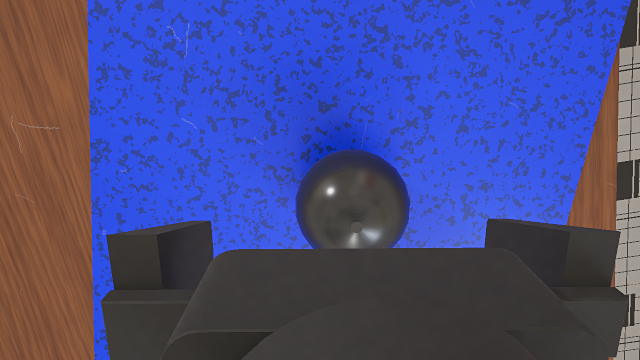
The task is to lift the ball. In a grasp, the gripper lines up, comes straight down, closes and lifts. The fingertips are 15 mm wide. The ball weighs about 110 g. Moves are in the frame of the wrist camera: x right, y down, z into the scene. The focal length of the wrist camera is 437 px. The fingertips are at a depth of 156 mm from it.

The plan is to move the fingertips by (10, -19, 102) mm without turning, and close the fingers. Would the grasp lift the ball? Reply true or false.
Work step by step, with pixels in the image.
Open fingertips: (272, 184) and (436, 183)
Their height above the table: 41 mm
Way in: clear.
The fingers overlap it by 27 mm from their tips.
Width at the pads: 64 mm
Once gripped, the pads press on it about 20° from head-on.
Weight: about 110 g
Center of mass: (352, 206), 16 mm horizontally from the middle of where it's gripped
The pads can hold that.
Answer: true

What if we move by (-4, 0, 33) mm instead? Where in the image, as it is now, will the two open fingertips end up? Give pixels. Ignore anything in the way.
(223, 229) and (448, 227)
